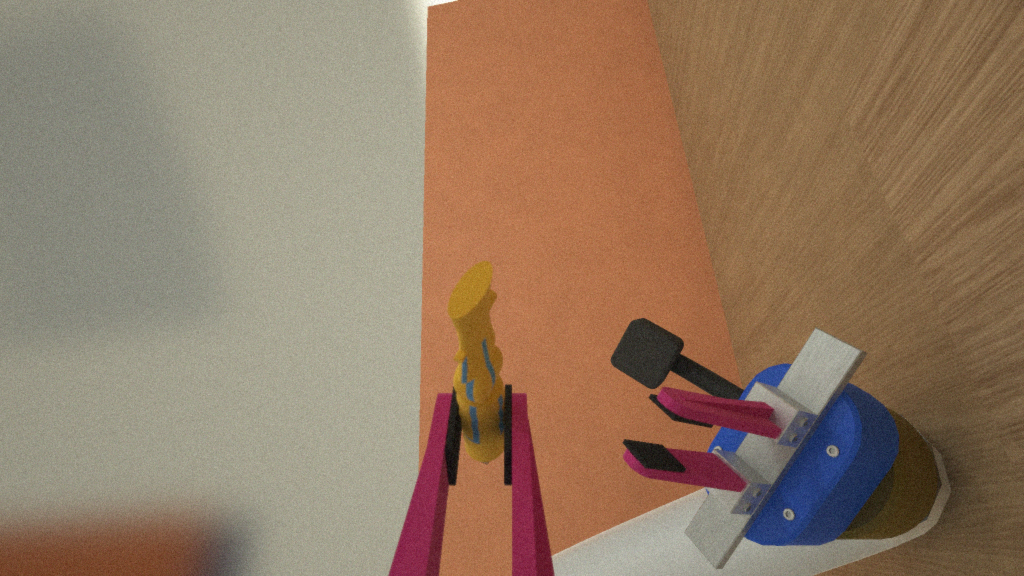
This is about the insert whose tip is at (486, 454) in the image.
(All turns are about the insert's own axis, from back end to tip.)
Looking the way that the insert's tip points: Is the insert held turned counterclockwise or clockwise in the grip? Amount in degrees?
clockwise, 22°

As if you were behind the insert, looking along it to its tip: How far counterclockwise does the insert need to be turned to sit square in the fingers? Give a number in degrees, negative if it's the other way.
22

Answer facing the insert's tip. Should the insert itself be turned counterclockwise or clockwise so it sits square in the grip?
clockwise

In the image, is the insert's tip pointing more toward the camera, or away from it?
away
